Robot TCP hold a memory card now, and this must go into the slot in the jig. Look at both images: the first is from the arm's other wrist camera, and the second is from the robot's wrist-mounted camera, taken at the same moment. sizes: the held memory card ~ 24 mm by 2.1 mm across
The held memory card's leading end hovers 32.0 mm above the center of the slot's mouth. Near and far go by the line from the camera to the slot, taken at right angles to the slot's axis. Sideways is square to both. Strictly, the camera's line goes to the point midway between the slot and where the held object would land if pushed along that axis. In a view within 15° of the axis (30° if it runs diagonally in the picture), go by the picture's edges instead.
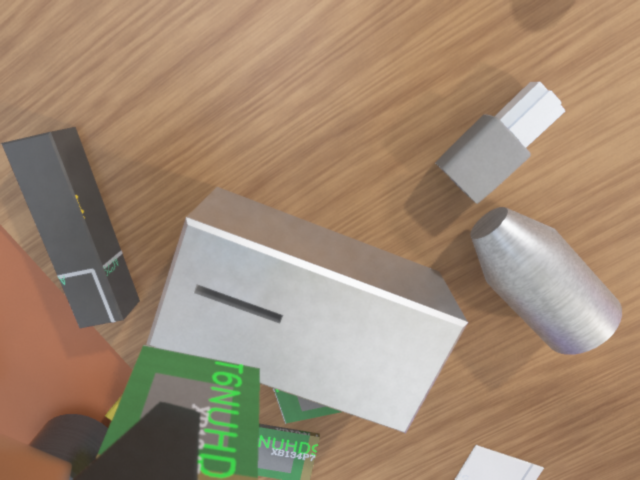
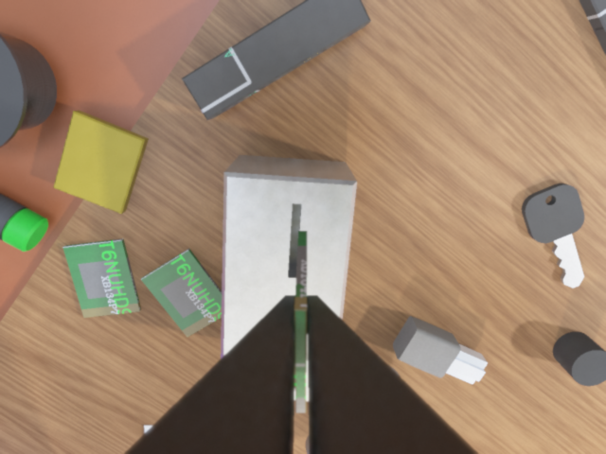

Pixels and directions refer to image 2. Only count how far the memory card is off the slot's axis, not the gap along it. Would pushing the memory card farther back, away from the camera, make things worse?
No

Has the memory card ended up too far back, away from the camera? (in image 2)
No

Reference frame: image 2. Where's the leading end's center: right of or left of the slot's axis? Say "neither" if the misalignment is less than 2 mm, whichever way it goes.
right

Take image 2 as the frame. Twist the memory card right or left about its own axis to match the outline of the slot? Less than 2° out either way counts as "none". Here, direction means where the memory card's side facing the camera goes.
right

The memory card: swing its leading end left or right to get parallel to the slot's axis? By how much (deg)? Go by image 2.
left, 1°

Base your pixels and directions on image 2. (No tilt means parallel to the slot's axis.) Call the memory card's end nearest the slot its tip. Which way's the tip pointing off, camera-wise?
Toward the camera.
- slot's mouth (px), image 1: (238, 304)
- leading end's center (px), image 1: (202, 360)
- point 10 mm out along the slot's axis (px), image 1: (231, 322)
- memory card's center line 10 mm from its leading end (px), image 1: (195, 392)
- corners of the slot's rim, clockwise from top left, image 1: (196, 284), (283, 315), (279, 323), (193, 293)
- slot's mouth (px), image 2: (294, 241)
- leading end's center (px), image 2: (302, 274)
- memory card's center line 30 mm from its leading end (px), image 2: (300, 357)
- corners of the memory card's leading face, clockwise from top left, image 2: (298, 230), (307, 230), (306, 315), (298, 314)
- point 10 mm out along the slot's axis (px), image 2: (293, 253)
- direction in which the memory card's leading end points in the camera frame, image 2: [0.02, -0.42, 0.91]
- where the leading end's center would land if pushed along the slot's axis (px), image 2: (302, 234)
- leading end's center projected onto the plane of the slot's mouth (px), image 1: (231, 293)

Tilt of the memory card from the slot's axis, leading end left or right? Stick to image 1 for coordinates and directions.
left

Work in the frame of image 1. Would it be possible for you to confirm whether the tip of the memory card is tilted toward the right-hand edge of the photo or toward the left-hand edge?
It is tilted toward the left-hand edge.

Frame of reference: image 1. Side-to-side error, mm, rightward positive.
-2.8 mm

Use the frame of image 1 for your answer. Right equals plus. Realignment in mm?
2.8 mm
